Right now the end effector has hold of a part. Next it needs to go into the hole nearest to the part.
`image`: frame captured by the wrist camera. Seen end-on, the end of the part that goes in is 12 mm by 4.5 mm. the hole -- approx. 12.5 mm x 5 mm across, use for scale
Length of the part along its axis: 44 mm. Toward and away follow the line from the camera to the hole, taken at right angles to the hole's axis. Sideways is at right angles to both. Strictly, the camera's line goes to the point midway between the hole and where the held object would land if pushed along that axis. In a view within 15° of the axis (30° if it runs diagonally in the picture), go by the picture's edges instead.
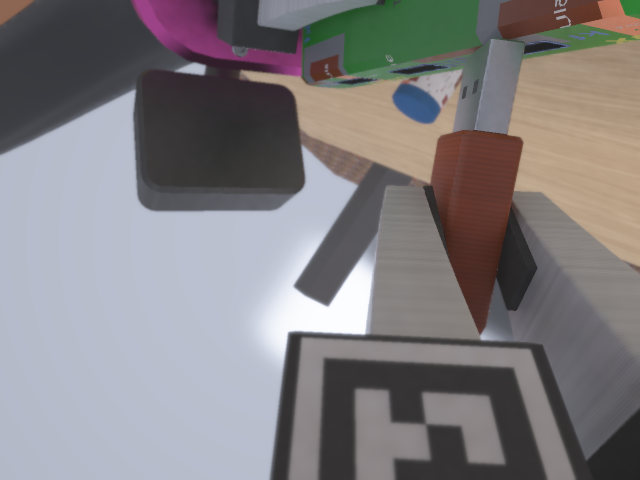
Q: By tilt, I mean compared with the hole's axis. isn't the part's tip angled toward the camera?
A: no

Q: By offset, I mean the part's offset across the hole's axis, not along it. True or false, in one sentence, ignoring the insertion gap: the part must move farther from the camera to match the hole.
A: True, it must move farther from the camera.

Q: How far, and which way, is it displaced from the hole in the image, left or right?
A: 3 mm left

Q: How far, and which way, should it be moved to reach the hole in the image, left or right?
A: 3 mm right

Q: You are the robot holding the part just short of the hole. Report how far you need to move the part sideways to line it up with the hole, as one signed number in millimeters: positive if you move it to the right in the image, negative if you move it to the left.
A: +3 mm

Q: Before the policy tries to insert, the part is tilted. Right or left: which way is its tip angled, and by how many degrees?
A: Right, 3.9 degrees
